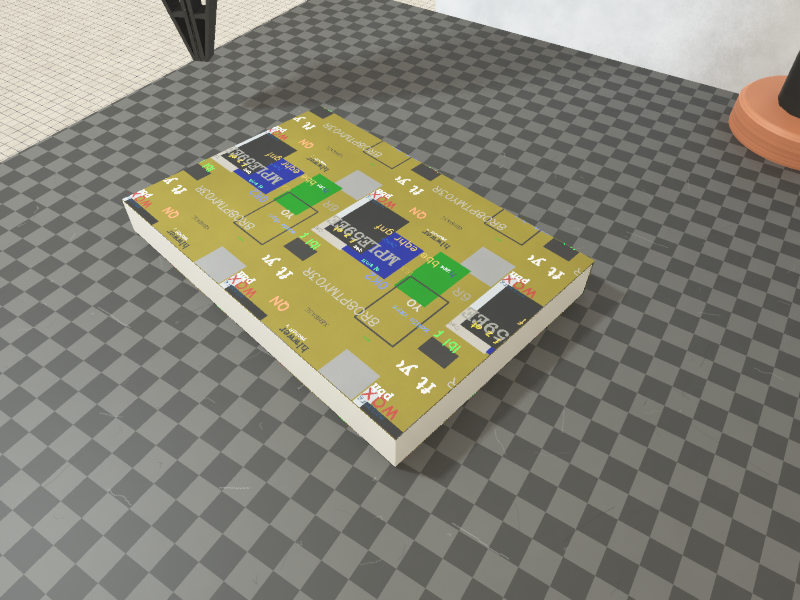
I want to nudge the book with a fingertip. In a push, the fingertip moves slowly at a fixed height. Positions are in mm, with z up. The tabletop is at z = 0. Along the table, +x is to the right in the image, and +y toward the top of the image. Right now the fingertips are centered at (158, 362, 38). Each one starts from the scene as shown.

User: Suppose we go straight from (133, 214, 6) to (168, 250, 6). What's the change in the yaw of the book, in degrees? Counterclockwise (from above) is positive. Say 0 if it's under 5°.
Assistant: -14

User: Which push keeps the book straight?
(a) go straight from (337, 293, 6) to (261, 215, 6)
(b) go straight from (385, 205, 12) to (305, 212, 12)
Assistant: (a)

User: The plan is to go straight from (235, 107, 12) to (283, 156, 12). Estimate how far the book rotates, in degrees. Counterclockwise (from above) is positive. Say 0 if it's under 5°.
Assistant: 19

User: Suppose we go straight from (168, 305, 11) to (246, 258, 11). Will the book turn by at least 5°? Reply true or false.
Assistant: true

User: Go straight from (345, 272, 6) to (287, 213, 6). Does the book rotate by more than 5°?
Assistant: Yes

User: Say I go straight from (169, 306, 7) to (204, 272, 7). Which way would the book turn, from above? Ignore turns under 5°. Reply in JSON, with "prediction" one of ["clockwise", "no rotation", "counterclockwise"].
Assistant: {"prediction": "no rotation"}

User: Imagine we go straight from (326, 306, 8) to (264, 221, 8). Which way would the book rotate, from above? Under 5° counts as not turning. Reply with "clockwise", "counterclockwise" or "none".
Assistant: none

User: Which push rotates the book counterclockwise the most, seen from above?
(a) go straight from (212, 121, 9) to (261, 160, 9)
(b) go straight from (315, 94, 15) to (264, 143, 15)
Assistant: (a)

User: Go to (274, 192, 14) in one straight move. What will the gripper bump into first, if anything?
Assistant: The book

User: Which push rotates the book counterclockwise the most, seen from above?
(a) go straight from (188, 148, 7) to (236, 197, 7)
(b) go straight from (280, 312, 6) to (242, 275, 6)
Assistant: (b)
